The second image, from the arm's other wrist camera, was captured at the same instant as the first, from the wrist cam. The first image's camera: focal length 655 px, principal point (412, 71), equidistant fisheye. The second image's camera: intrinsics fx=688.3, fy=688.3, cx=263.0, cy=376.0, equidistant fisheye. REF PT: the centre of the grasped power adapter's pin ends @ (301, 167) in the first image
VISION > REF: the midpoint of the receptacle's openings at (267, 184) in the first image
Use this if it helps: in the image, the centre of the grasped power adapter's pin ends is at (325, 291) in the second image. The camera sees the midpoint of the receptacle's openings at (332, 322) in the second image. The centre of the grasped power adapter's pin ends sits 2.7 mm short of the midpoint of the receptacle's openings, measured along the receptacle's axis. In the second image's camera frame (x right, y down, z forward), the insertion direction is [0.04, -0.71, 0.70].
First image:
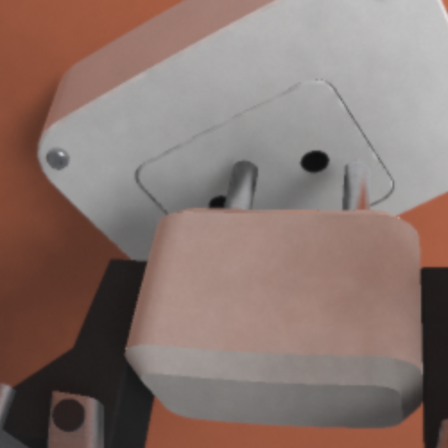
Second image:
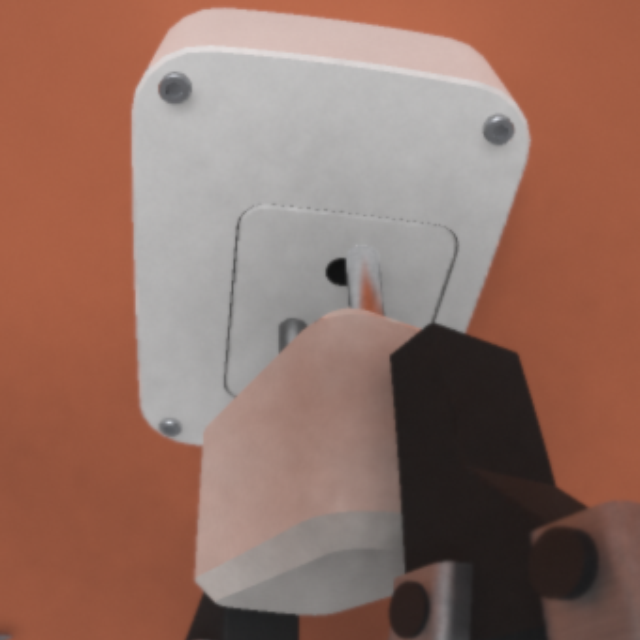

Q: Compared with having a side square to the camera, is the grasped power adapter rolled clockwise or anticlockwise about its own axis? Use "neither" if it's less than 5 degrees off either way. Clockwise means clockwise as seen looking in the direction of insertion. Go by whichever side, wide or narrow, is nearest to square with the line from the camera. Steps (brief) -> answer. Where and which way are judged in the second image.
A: Across its tip, its midline runs from (312, 286) to (338, 295)
Square to the camera, that would run from (310, 291) to (340, 290)
So it's rolled about 32° clockwise
=> clockwise

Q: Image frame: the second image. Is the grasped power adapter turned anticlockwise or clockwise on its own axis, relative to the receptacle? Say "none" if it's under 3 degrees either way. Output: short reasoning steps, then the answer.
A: Across its tip, its midline runs from (312, 286) to (338, 295)
Matched to the receptacle, that would run from (310, 290) to (339, 292)
So it's rolled about 21° clockwise
=> clockwise

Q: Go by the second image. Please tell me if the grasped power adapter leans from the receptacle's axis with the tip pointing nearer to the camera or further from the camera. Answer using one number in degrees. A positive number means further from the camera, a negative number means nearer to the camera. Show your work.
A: If it were straight, the grasped power adapter would be seen about 38° from end-on
It's seen about 53° from end-on
Its back end leans 53 - 38 = 15° further from the camera, so its tip points nearer to the camera
=> -15

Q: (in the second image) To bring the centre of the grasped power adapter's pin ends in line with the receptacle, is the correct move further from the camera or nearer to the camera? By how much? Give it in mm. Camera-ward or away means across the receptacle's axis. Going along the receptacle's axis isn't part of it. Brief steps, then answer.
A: The second image: tip at (325, 291), receptacle at (332, 322)
The first image: tip at (301, 167), receptacle at (267, 184)
Let g be the gap along the axis, d the offset away from the second image's camera, and s the offset to the right in the second image
s ≈ -0.8 mm
In the second image it looks -4.4 mm out along the axis: 0.65 g + 0.76 d = -4.4
In the first image it looks 5.9 mm across the axis (right is positive): -0.79 d + 0.62 s = 5.9
Solving: g = 2.7 mm, d = -8.1 mm
=> further, 8.1 mm

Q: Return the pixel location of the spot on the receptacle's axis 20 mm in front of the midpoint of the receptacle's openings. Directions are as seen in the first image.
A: (277, 271)

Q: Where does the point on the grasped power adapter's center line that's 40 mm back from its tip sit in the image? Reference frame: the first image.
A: (274, 395)

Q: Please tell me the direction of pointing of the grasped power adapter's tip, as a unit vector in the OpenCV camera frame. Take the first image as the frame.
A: [-0.01, -0.66, 0.75]

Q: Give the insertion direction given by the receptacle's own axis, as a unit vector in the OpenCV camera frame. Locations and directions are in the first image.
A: [-0.23, -0.54, 0.81]

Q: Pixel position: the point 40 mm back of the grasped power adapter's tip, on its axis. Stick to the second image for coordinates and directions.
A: (332, 576)

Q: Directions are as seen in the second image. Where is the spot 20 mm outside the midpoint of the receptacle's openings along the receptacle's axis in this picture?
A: (337, 422)

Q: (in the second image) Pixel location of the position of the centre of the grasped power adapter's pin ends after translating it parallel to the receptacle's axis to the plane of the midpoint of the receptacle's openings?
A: (324, 279)

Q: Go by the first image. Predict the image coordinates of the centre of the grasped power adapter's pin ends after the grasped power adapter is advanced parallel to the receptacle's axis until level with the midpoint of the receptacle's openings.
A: (299, 156)

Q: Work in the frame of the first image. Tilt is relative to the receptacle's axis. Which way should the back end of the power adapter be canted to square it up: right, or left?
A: It should be canted right.

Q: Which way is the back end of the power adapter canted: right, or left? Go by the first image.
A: It's canted left.
